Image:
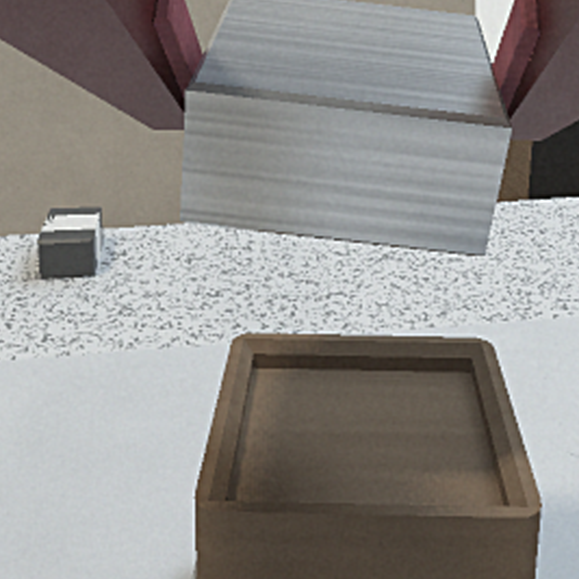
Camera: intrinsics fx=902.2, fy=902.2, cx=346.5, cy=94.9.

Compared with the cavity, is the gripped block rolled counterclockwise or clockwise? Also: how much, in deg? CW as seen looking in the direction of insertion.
Clockwise, 1°
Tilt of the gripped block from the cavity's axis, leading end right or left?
Left
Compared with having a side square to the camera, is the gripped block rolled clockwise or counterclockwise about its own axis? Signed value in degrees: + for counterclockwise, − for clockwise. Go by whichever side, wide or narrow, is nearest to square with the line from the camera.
+1
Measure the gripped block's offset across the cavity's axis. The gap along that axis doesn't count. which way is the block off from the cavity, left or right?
left
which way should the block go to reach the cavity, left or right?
right
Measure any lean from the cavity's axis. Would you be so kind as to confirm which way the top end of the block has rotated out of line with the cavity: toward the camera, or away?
Toward
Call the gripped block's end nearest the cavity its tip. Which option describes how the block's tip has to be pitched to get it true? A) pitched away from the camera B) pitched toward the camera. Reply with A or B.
B
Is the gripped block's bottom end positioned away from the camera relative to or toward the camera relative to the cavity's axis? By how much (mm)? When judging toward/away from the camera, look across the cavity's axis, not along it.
Toward, 1.7 mm
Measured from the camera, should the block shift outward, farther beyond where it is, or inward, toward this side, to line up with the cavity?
Outward
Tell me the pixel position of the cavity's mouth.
(365, 410)
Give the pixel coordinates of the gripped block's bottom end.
(338, 169)
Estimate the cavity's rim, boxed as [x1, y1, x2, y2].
[224, 343, 511, 497]
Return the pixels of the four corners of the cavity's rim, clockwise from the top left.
(253, 343), (472, 348), (511, 497), (224, 491)
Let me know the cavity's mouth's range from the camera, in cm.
15.5 cm
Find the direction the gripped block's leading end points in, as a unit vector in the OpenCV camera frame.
[-0.11, 0.91, 0.41]
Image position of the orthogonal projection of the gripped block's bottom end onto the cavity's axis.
(373, 167)
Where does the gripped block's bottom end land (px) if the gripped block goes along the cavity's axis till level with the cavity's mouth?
(332, 415)
